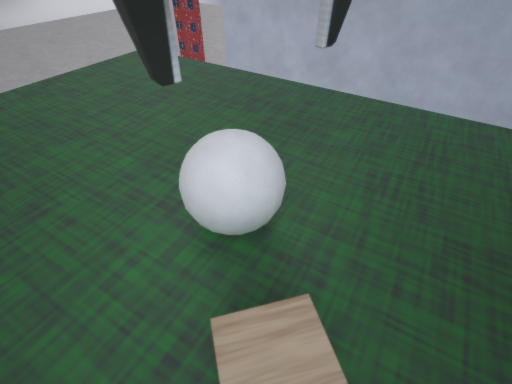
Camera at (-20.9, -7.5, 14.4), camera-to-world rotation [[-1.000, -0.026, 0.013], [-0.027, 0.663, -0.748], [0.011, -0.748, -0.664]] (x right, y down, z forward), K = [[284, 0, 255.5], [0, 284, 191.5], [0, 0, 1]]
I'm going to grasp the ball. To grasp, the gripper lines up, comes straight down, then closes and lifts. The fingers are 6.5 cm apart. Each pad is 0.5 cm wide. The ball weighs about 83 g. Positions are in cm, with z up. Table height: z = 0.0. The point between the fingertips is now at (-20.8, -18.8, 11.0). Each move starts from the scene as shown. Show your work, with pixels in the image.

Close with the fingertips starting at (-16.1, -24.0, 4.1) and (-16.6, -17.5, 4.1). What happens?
Open fingertips: (189, 141) and (173, 210)
Their height above the table: 4.1 cm
Way in: clear.
The fingers overlap it by 0.7 cm from their tips.
They meet a corner or a slope.
That's too steep for friction to hold.
Answer: It slips out as the fingers close.

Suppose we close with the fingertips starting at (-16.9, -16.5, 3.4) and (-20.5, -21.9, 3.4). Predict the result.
Open fingertips: (177, 236) and (253, 171)
Their height above the table: 3.4 cm
Way in: a finger hits the ball at (251, 133).
Answer: A finger hits the ball on the way in.
